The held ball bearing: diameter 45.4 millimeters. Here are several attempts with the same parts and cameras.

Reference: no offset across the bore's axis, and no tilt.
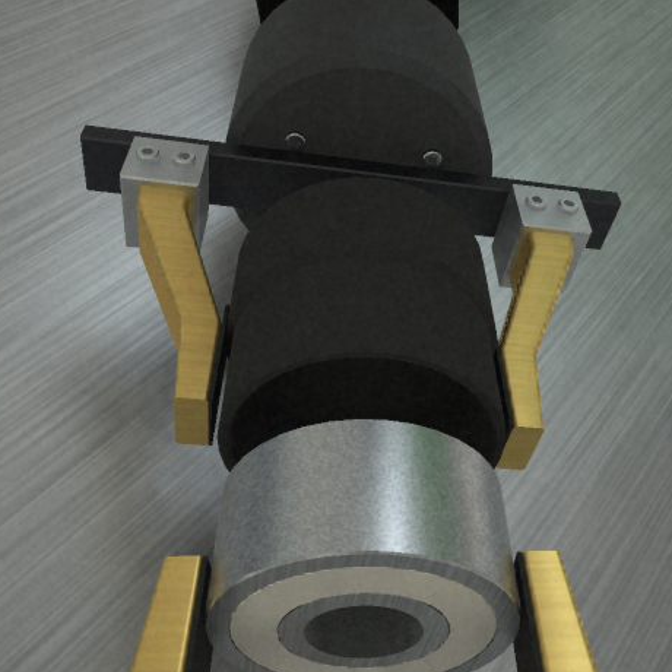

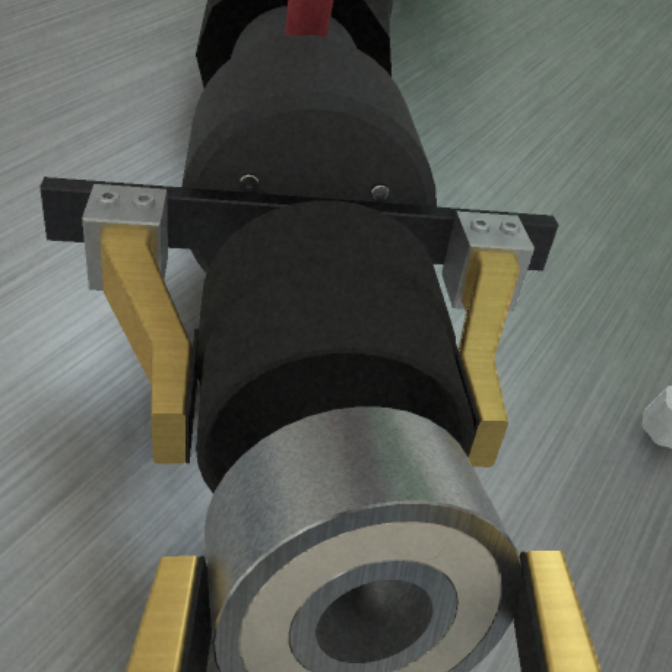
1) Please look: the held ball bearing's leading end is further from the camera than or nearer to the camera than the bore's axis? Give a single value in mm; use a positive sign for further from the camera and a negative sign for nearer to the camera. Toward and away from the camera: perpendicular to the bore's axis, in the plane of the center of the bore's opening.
0.0
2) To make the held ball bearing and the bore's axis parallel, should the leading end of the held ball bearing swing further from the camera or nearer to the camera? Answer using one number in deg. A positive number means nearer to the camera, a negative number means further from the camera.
+7
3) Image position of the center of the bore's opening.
x=337, y=452

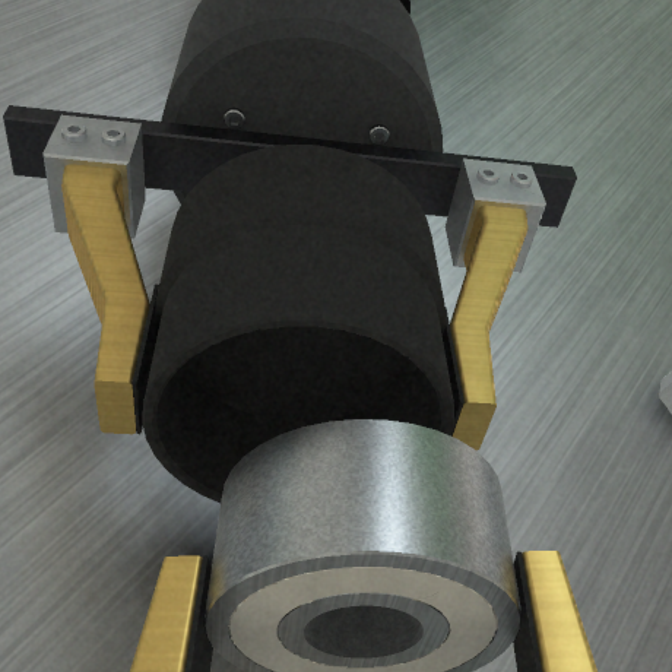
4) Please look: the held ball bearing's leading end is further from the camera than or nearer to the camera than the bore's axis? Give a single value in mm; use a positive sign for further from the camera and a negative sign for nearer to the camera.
+9.7
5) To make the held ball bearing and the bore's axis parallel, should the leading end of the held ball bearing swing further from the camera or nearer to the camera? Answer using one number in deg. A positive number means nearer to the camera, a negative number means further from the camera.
-1
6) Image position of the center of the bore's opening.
x=301, y=431

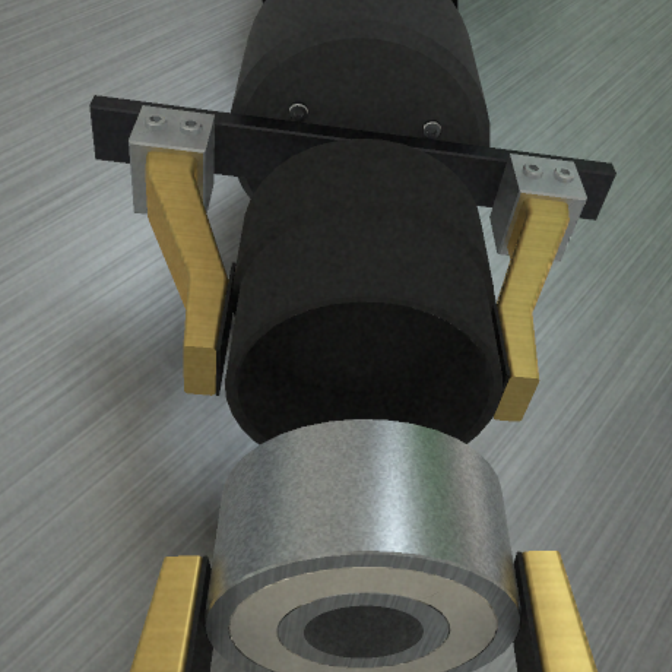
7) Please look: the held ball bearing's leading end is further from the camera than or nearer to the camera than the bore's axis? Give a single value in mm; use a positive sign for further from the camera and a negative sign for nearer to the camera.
+2.6
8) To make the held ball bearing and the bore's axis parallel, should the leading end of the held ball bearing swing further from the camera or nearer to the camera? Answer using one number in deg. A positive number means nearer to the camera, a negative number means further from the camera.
0
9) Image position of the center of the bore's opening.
x=364, y=397
